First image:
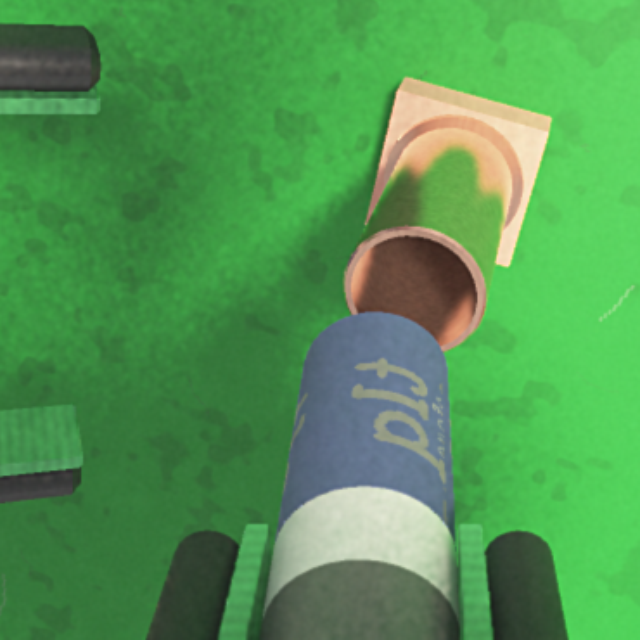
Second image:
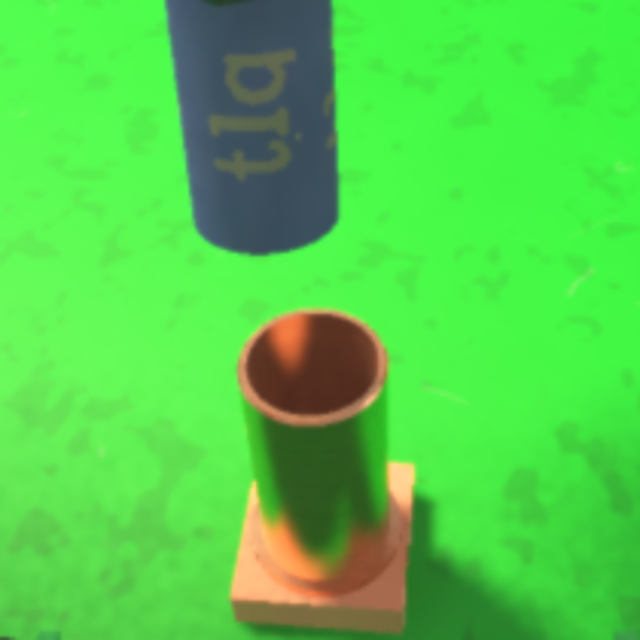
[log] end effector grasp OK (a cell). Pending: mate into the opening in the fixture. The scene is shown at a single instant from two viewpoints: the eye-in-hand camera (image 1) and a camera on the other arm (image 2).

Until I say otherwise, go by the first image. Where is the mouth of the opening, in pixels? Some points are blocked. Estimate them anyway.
(413, 293)
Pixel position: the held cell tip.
(375, 373)
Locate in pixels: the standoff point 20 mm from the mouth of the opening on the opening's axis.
(388, 364)
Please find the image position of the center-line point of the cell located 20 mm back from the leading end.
(369, 477)
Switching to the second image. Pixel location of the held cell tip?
(267, 216)
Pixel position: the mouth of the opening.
(312, 362)
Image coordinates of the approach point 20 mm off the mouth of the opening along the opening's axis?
(304, 263)
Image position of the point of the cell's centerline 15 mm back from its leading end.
(258, 107)
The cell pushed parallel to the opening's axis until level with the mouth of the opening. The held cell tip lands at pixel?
(284, 365)
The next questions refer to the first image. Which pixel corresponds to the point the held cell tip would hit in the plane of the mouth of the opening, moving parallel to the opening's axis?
(414, 269)
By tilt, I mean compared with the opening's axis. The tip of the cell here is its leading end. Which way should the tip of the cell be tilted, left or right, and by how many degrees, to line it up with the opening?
Right, 10 degrees
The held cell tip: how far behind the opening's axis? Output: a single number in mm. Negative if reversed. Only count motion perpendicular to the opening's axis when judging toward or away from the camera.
-4
